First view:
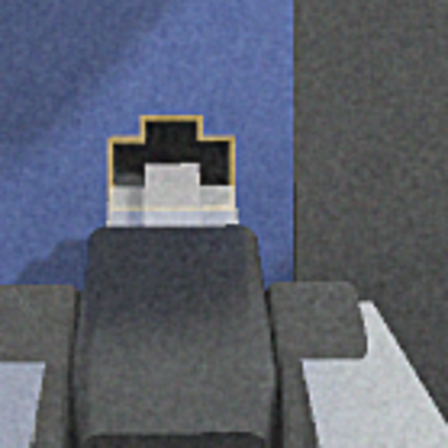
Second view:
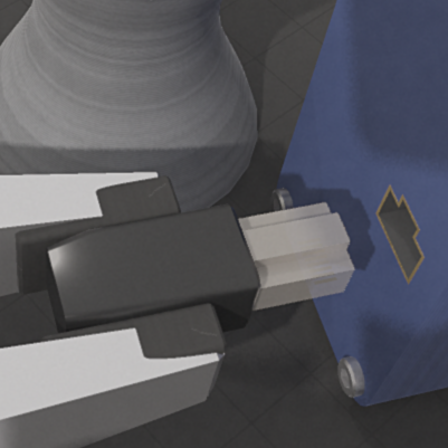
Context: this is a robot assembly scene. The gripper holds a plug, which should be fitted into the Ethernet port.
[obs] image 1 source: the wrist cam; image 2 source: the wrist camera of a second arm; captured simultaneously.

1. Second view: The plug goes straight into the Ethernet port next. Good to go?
Yes. It's lined up and straight, so slide it straight in.
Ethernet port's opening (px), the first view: (171, 173)
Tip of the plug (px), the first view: (172, 218)
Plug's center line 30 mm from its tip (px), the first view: (173, 408)
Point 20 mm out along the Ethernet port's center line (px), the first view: (173, 272)
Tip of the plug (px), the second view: (336, 246)
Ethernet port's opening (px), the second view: (399, 234)
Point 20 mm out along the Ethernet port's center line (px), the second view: (272, 259)
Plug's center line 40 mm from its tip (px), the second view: (70, 299)
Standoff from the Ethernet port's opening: 10 mm
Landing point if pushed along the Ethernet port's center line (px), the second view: (399, 234)
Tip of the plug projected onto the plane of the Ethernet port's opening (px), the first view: (171, 172)
